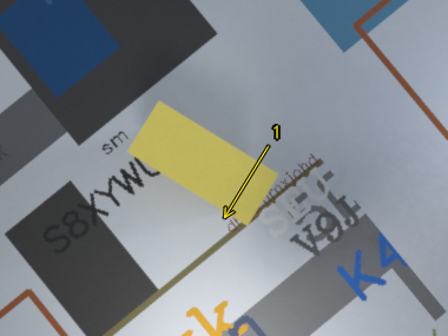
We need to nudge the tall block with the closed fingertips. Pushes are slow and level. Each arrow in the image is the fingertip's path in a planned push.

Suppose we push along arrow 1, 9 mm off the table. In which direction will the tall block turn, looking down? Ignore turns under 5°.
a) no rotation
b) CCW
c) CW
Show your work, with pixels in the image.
The push goes from (268, 146) to (224, 217).
In the image, it goes mostly down.
The center of mass is at (200, 166).
The push's line passes right of the center of mass.
Pushing down, right of the center of mass, turns it clockwise.
Answer: c
